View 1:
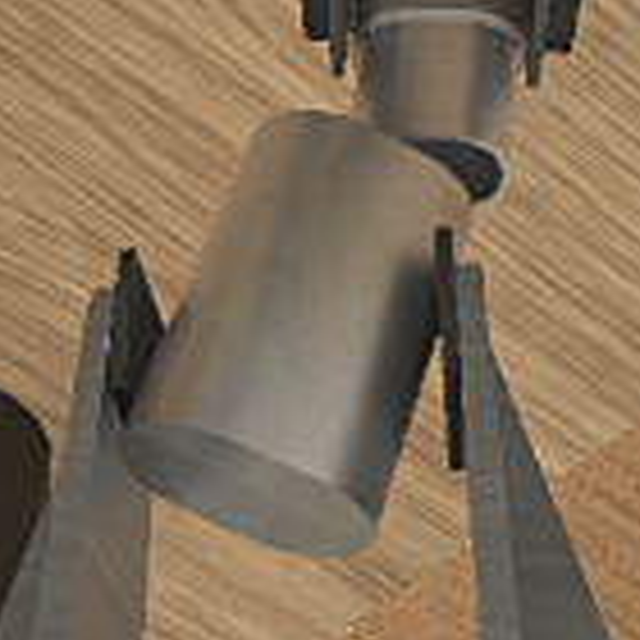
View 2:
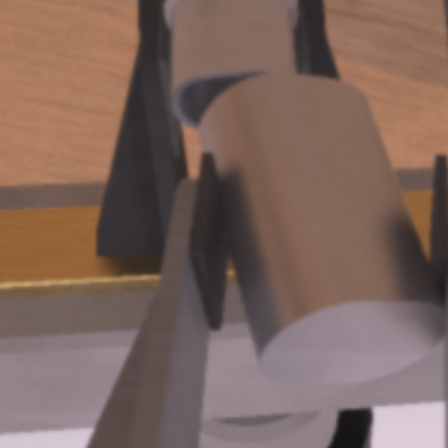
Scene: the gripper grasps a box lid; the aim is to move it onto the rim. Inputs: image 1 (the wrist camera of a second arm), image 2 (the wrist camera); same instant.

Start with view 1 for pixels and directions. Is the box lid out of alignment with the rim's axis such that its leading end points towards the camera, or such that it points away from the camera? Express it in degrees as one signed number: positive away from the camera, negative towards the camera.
-1

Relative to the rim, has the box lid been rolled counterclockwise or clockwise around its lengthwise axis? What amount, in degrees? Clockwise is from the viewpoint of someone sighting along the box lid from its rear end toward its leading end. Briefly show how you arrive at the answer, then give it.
Across its leading end, its midline runs from (252,131) to (462,238)
Matched to the rim, that would run from (247,167) to (475,205)
So it's rolled about 29° clockwise
Answer: clockwise, 29 degrees

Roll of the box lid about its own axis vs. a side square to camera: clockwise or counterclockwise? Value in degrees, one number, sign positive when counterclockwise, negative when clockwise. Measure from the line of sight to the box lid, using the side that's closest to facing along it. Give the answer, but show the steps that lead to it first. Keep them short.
Across its leading end, its midline runs from (252,131) to (462,238)
Square to the camera, that would run from (247,144) to (470,227)
So it's rolled about 11° clockwise
Answer: -11

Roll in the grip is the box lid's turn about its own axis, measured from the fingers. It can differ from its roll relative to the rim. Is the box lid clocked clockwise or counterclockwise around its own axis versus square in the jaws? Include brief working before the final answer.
Across its leading end, its midline runs from (252,131) to (462,238)
Square in the fingers, that would run from (247,167) to (475,205)
So it's rolled about 29° clockwise
Answer: clockwise

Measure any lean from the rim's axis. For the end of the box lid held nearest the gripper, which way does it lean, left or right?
left

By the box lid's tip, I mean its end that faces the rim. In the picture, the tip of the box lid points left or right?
right

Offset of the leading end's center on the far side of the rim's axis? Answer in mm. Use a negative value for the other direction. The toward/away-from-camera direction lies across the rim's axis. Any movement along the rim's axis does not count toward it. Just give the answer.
-0.6

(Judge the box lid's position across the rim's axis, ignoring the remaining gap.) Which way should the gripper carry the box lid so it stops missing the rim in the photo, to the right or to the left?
It should carry it to the right.
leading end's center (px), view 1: (358,185)
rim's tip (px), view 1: (426,174)
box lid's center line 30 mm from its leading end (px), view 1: (257,457)
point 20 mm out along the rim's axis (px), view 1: (411,350)
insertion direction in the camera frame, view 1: [0.13, -0.83, 0.54]
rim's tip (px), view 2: (235,102)
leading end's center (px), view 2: (285,121)
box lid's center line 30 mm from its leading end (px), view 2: (348,318)
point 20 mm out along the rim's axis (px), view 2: (239,231)
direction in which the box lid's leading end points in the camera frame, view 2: [-0.30, -0.79, 0.53]
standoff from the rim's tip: 2.7 mm
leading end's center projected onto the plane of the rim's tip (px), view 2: (284,105)
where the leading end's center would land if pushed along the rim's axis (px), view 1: (361,164)
